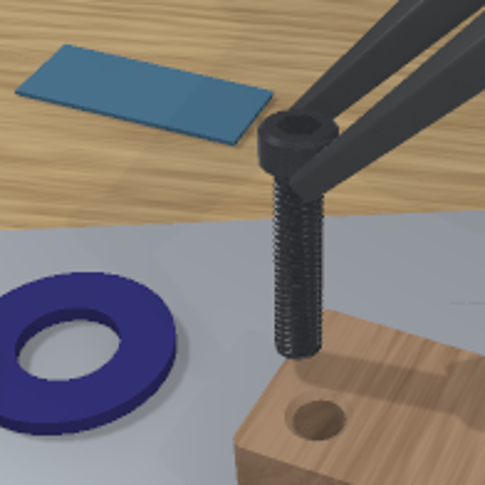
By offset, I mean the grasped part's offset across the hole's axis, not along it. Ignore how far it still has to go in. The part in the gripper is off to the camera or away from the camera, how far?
Away from the camera, 18.1 mm.

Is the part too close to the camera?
No.

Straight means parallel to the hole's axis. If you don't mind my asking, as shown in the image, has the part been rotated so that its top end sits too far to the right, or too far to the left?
Its top end sits 2.0° too far to the right.

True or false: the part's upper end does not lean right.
false

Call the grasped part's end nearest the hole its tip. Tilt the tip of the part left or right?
Right

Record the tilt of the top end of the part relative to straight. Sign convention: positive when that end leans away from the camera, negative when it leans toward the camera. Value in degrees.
8.1°

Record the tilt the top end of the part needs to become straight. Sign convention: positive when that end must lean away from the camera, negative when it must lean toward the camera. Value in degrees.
-8.1°

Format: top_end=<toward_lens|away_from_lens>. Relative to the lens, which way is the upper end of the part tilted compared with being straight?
top_end=away_from_lens

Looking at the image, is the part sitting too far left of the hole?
Yes

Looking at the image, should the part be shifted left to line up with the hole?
No
